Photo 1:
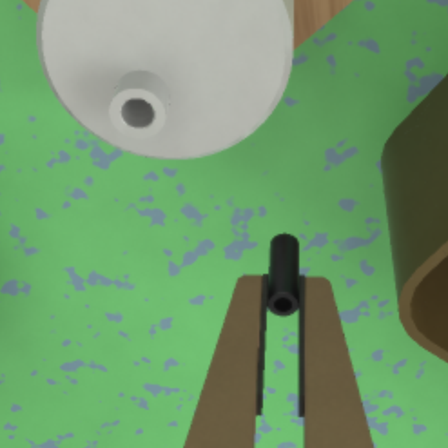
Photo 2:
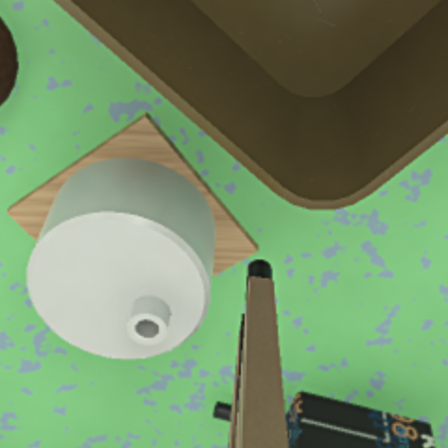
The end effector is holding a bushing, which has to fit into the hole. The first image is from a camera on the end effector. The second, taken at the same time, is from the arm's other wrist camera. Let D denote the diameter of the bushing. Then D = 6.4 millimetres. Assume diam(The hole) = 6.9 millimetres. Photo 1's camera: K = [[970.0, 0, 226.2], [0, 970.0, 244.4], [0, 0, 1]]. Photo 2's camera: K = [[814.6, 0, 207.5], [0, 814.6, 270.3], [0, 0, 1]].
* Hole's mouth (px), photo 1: [137, 114]
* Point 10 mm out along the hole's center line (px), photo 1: [130, 138]
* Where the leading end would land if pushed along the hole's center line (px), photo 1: [285, 227]
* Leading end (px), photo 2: [259, 269]
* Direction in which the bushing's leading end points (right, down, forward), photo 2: [0.06, -0.59, 0.81]
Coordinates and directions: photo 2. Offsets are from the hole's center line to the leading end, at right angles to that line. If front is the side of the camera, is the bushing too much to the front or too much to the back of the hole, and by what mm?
Too much to the front, 30.5 mm.
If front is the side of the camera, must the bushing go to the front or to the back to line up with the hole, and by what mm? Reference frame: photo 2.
To the back, 30.5 mm.
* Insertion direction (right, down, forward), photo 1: [0.06, -0.59, 0.81]
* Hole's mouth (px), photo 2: [147, 329]
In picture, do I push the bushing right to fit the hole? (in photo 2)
No
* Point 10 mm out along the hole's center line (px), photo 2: [142, 353]
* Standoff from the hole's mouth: 6.8 mm
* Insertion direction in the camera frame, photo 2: [0.06, -0.59, 0.81]
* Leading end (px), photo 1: [284, 245]
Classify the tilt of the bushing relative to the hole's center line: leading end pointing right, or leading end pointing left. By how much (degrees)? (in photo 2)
Unclear from this view: probably between 12 deg left and 16 deg right. I'd look again from closer, or from another side.
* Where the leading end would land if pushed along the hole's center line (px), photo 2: [259, 254]
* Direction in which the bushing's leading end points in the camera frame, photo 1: [0.06, -0.59, 0.81]
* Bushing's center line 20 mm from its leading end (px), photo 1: [283, 304]
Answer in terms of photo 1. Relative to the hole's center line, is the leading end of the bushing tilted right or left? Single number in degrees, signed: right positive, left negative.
0
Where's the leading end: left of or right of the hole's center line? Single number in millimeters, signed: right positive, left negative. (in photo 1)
34.8
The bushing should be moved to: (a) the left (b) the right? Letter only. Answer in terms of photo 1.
a
